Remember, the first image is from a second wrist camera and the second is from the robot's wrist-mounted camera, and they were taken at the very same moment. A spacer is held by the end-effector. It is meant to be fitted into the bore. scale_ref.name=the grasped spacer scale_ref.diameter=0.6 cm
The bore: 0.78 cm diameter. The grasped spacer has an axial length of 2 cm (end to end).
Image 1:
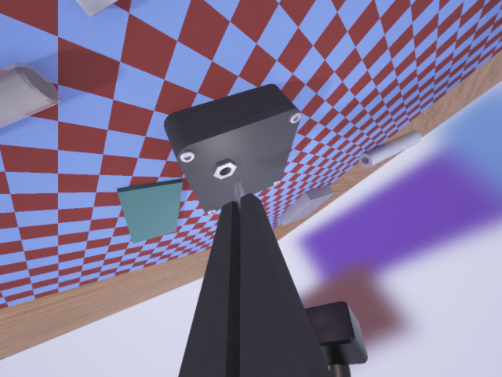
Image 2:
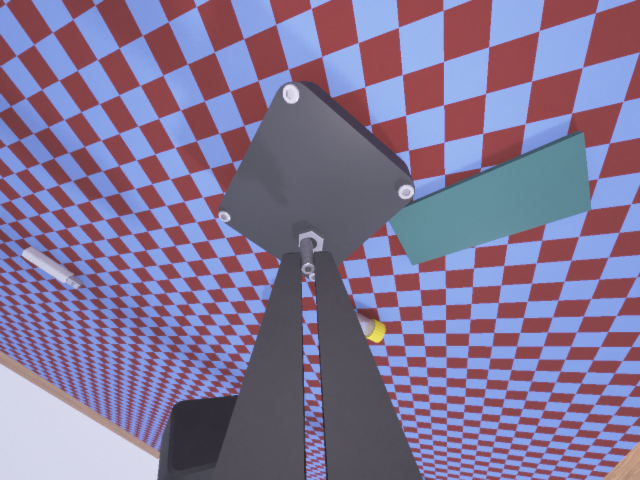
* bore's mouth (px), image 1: (225, 171)
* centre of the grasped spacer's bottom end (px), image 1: (237, 184)
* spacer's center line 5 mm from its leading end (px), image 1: (239, 192)
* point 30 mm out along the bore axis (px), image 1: (247, 213)
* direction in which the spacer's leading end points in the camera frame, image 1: [-0.23, -0.92, 0.31]
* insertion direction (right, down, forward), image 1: [-0.45, -0.79, 0.42]
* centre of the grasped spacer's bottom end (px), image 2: (306, 243)
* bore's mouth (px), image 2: (310, 243)
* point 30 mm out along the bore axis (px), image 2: (295, 280)
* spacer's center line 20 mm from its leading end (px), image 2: (308, 268)
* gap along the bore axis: 8.8 mm
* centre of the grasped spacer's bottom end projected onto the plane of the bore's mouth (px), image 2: (309, 233)
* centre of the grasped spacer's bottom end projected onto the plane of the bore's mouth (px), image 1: (231, 173)
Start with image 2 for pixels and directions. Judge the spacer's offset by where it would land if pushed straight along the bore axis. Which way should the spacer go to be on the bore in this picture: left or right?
right
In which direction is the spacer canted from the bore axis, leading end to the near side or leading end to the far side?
far side
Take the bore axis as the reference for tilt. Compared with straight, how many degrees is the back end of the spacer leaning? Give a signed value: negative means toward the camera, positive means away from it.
-6°
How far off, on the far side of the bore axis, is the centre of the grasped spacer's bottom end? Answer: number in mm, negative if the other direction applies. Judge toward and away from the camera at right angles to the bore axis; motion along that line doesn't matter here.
-5.7
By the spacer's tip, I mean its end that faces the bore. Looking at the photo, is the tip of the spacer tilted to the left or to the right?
To the left.
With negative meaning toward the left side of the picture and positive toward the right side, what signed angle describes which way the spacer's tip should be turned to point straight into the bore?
+15°
